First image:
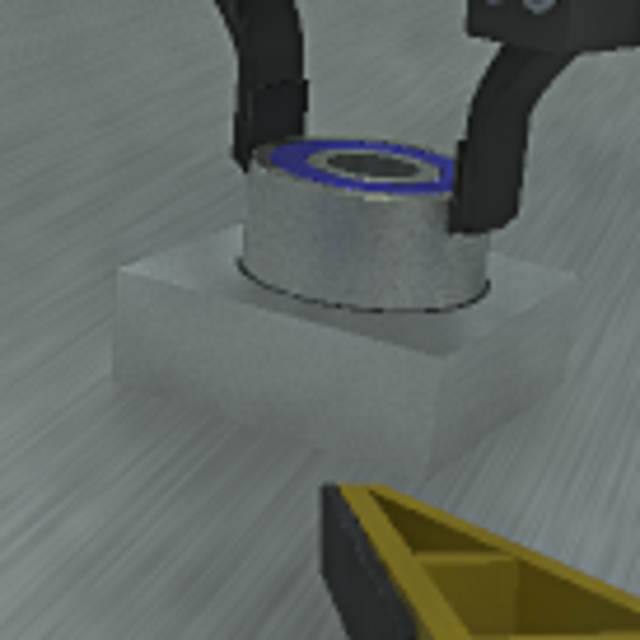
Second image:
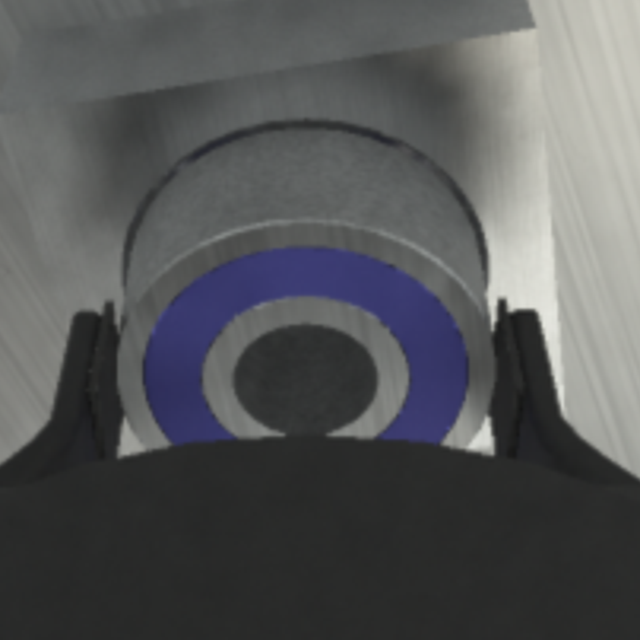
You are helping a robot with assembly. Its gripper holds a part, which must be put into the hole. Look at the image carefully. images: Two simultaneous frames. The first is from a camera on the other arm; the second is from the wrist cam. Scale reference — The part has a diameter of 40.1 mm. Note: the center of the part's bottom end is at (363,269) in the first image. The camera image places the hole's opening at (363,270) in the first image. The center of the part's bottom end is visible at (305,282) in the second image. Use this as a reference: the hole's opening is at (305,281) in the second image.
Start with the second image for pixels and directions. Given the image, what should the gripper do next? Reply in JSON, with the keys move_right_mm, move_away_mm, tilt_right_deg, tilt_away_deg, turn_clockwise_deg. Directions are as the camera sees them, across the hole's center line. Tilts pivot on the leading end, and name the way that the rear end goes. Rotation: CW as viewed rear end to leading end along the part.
{"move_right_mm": 0.0, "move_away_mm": 0.0, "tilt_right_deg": 0, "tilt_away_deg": 0, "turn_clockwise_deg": 0}
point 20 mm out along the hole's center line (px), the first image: (375,152)
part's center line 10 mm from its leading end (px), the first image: (369,210)
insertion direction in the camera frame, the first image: [-0.05, 0.91, 0.41]
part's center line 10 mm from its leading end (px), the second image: (305,336)
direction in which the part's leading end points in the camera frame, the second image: [0.01, -0.60, 0.80]
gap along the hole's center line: 0 mm
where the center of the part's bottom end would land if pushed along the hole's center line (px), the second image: (305,281)
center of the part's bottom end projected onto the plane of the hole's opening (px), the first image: (363,270)
